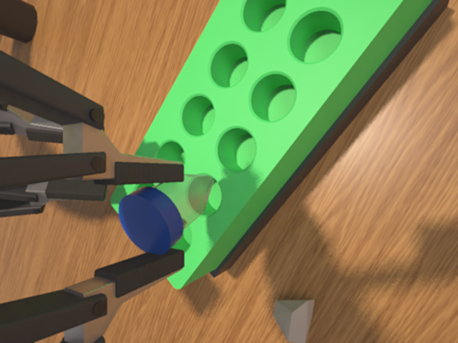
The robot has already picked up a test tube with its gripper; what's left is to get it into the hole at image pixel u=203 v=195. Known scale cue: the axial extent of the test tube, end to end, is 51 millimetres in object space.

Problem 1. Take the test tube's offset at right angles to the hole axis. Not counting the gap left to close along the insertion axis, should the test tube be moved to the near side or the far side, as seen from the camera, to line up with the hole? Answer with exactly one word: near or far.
far
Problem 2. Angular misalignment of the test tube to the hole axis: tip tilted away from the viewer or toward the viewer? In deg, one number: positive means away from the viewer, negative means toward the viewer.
-4
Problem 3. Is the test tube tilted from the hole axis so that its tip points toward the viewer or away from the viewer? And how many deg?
Toward, 4°
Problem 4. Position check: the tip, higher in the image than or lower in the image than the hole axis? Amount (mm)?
Higher, 9.0 mm
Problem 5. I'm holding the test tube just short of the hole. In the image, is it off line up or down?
up
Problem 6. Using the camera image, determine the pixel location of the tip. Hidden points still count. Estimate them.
(209, 179)
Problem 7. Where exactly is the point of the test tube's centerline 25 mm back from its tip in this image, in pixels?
(181, 199)
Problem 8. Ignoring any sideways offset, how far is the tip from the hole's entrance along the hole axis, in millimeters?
13.0 mm
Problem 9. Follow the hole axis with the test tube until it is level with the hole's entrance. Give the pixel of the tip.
(221, 179)
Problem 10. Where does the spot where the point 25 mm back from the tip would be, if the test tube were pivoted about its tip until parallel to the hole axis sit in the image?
(180, 180)
